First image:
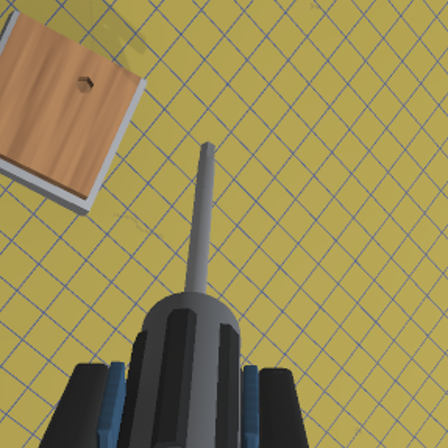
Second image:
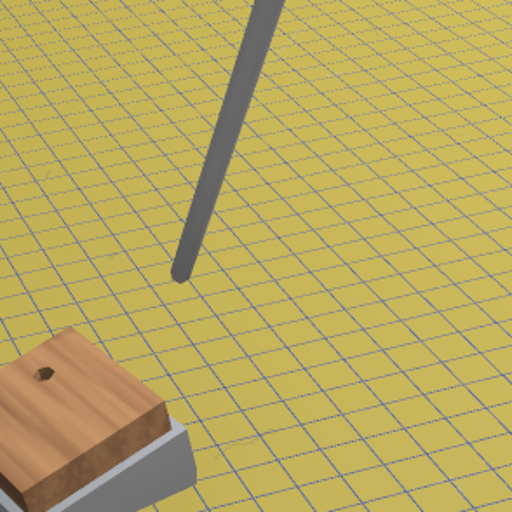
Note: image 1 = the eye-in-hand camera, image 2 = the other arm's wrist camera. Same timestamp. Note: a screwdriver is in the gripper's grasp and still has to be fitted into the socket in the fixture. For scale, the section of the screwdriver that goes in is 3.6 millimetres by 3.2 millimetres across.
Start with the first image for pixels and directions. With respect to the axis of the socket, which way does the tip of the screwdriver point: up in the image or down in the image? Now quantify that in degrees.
Up, 28.9 deg

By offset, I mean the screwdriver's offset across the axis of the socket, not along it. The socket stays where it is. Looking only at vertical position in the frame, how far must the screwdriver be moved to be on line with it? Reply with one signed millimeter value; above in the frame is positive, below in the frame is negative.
+13 mm

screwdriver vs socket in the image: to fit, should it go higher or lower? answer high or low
high

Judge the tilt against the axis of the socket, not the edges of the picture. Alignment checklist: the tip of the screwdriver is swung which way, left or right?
right
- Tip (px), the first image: [207, 148]
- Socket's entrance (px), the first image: [84, 84]
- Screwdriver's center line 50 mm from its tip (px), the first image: [199, 239]
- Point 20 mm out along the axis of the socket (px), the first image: [94, 61]
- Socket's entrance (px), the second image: [43, 374]
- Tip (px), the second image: [179, 275]
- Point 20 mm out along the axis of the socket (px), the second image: [11, 279]
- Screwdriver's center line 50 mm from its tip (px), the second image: [236, 100]
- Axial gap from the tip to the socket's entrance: 3 mm
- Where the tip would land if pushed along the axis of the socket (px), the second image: [183, 289]
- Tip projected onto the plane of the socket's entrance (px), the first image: [205, 151]
